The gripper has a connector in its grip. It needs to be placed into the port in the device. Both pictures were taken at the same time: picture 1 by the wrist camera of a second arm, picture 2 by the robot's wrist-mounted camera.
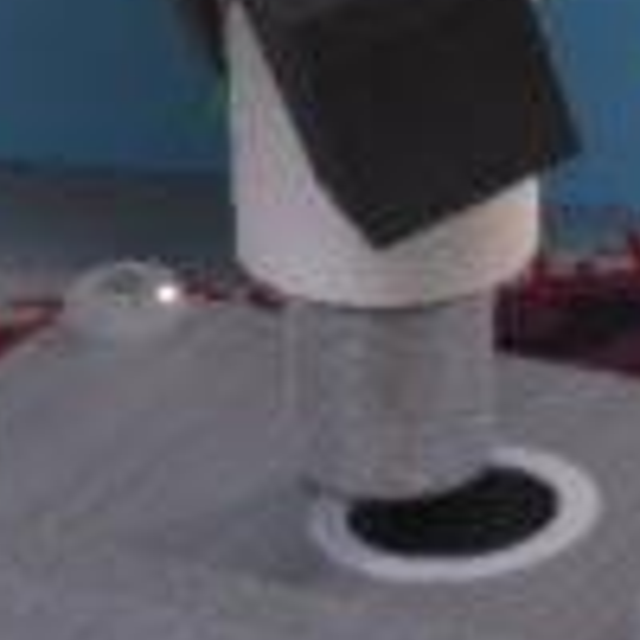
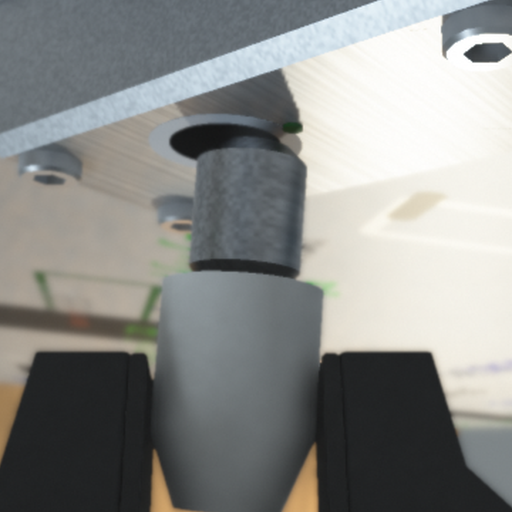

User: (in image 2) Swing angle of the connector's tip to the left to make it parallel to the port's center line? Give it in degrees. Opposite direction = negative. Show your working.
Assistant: Tip at (253, 149)
30 mm back along its center line: (231, 453)
If it were straight, that would be at (243, 453)
The difference has a component of 12.6 px to the left
At about 10.67 px/mm, that's 12.6 / 10.67 = 1.2 mm
Its rear end leans asin(1.2 / 30) = 2° that way, so its tip points to the right
So: +2

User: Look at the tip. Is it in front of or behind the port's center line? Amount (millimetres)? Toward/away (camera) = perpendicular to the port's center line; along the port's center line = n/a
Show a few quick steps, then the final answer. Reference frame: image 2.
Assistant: Image 2: tip at (253, 149), port at (225, 144)
Image 1: tip at (393, 476), port at (453, 511)
Let g be the gap along the axis, d the offset away from image 2's camera, and s the offset to the right in image 2
s ≈ 2.8 mm
In image 2 it looks 0.4 mm out along the axis: 0.93 g + 0.37 d - 0.01 s = 0.4
In image 1 it looks -3.1 mm across the axis (right is positive): 0.97 d - 0.26 s = -3.1
Solving: g = 1.4 mm, d = -2.4 mm
So: 2.4 mm in front

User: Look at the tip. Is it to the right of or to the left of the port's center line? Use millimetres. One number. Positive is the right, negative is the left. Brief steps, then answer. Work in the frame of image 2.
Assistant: Tip at (253, 149), port at (225, 144)
Gap along the axis ≈ 1.4 mm
Pushed straight in, it lands at (253, 136)
Its miss has a component of 27.8 px to the right
Scale that way ≈ 9.85 px/mm
Offset = 27.8 / 9.85 = 2.8 mm
So: +2.8

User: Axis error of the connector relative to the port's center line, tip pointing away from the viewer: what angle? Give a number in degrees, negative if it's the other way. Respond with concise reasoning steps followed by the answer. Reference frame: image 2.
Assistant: If it were straight, the connector would be seen about 69° from end-on
It's seen about 72° from end-on
Its rear end leans 72 - 69 = 3° away from the viewer, so its tip points toward the viewer
So: -3

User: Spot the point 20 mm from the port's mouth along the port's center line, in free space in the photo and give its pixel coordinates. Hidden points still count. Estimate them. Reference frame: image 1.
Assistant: (420, 169)

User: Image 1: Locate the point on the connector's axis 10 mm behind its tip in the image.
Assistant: (388, 310)

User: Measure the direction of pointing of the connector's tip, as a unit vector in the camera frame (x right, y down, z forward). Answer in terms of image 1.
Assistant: [0.03, 0.89, 0.45]

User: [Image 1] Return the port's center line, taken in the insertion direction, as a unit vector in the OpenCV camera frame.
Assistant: [0.10, 0.90, 0.42]

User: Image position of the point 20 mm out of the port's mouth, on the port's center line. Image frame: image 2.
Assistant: (218, 336)

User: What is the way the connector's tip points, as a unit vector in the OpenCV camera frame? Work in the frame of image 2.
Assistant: [0.07, -0.98, 0.17]

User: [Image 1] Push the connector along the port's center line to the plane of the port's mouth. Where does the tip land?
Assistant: (395, 499)
